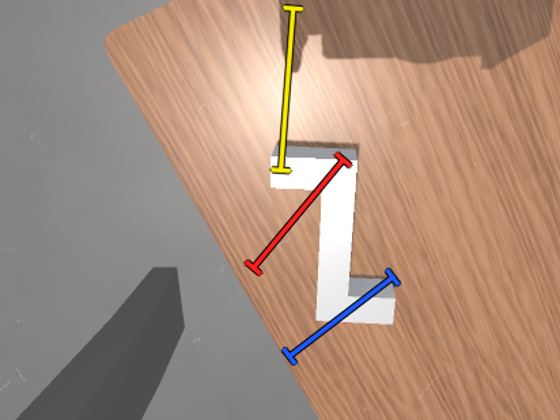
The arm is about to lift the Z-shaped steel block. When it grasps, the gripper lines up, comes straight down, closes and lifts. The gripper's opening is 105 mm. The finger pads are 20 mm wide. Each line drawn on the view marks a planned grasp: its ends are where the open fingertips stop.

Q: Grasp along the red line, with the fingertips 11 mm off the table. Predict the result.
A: A finger hits the Z-shaped steel block on the way in.
